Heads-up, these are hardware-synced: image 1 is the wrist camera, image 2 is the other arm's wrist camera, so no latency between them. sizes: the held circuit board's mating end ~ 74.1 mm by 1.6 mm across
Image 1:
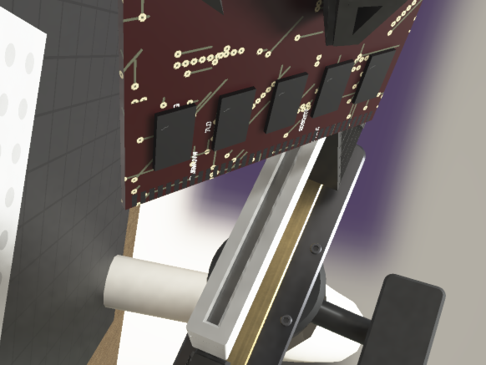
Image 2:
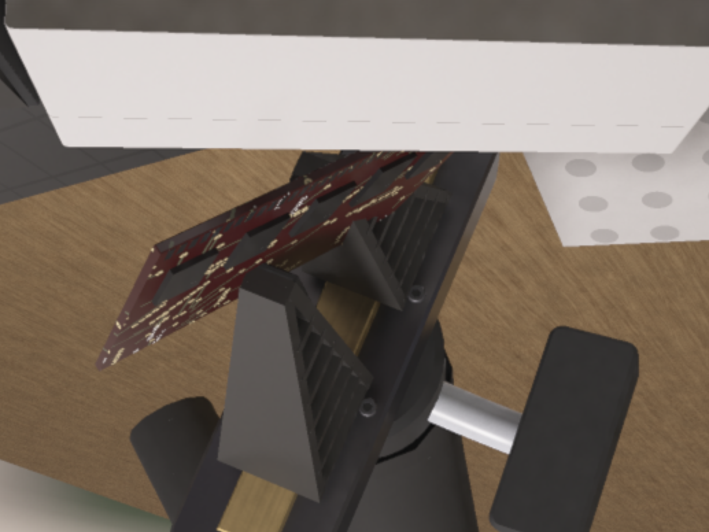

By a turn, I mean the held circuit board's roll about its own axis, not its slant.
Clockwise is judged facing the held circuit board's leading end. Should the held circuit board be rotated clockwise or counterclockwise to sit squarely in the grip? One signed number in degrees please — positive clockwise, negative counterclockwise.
-35
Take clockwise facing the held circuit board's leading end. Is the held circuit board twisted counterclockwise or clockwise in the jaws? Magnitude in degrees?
35° clockwise
